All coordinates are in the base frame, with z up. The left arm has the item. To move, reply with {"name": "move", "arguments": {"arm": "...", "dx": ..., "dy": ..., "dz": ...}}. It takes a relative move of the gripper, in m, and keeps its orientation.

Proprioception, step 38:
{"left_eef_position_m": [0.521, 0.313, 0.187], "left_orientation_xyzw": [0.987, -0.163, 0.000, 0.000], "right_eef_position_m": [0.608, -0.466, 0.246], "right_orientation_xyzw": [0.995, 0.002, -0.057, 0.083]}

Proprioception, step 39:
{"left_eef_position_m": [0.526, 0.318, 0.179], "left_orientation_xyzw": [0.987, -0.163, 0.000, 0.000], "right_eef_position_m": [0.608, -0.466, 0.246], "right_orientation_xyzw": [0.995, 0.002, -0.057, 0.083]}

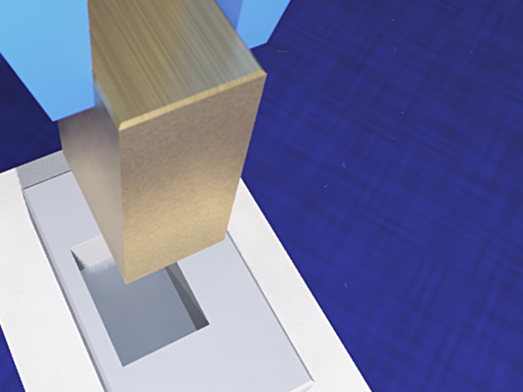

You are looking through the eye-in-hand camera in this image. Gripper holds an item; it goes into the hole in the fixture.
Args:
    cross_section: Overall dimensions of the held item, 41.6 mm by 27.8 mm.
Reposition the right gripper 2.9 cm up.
{"name": "move", "arguments": {"arm": "right", "dx": 0.000, "dy": 0.000, "dz": 0.029}}
